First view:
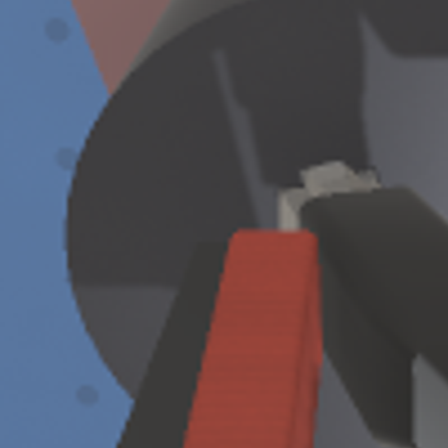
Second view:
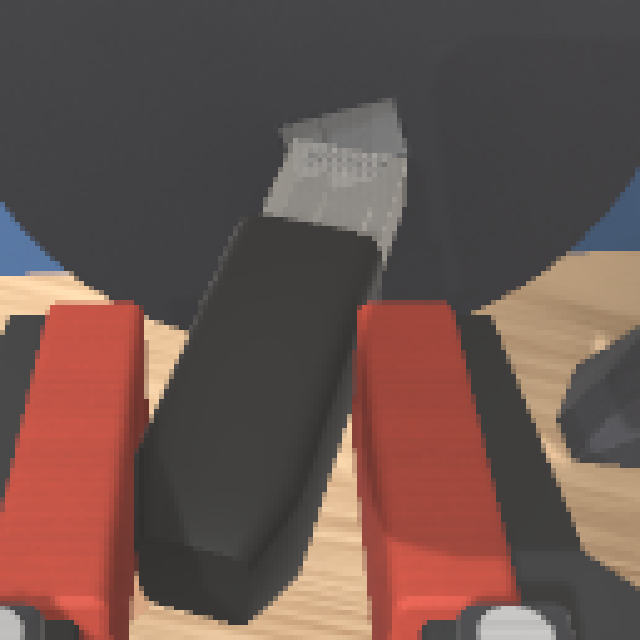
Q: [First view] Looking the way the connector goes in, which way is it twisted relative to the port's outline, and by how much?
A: Clockwise, 15.8°
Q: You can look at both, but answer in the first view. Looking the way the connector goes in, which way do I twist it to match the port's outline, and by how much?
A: Counterclockwise, 15.8°
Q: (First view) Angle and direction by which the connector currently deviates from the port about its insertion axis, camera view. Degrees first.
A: 15.8° clockwise
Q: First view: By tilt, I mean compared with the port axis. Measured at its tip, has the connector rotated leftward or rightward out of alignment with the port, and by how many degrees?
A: Leftward, 16.4°
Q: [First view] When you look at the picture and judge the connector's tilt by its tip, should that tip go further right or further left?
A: The tip should go further right.
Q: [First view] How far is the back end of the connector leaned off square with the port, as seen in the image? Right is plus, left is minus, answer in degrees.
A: 16.4°
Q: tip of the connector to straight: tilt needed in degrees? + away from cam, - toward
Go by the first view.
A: -12.9°
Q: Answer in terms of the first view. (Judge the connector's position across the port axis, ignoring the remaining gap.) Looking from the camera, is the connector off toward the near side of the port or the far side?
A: Near side
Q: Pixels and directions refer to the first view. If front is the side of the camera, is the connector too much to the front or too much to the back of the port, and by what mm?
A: Too much to the front, 1.2 mm.
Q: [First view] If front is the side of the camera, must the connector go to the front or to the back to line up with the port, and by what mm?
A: To the back, 1.2 mm.
